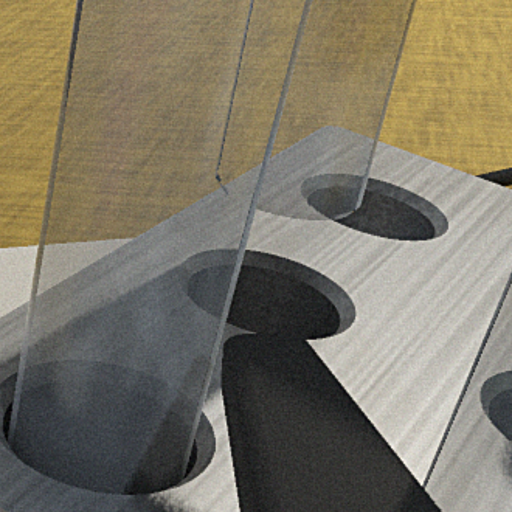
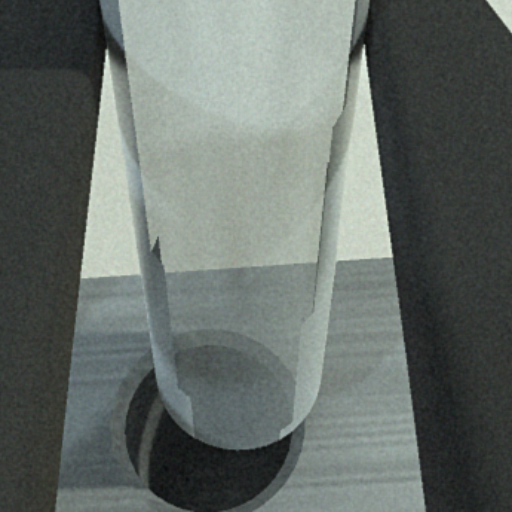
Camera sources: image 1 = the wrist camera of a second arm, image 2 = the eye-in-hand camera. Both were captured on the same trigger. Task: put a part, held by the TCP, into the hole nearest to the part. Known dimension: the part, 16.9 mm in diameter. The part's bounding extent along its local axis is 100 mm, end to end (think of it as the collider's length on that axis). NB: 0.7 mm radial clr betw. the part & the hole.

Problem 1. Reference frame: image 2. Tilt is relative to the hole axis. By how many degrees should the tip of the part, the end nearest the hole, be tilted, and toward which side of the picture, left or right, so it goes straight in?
4° to the right
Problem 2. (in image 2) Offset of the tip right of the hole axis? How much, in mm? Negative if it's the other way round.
4
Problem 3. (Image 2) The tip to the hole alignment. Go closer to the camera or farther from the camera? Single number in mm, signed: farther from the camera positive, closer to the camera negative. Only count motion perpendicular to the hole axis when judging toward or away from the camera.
-2
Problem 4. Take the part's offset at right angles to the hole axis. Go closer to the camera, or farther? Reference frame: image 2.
Closer.
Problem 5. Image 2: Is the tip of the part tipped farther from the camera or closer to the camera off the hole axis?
closer
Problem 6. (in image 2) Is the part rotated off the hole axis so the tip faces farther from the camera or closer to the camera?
closer
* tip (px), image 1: (285, 195)
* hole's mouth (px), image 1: (266, 291)
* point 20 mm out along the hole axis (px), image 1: (314, 127)
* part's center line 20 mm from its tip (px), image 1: (329, 15)
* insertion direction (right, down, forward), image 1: [-0.18, 0.81, 0.56]
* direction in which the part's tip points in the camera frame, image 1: [-0.16, 0.85, 0.50]
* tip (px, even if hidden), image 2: (238, 371)
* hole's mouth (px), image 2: (207, 423)
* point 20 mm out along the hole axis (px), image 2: (191, 366)
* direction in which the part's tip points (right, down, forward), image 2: [0.00, 0.54, 0.84]
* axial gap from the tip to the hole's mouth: 10 mm
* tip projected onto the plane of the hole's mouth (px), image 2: (244, 399)
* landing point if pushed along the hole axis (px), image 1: (263, 273)
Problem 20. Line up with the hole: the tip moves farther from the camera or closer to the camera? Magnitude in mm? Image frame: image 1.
closer, 5 mm
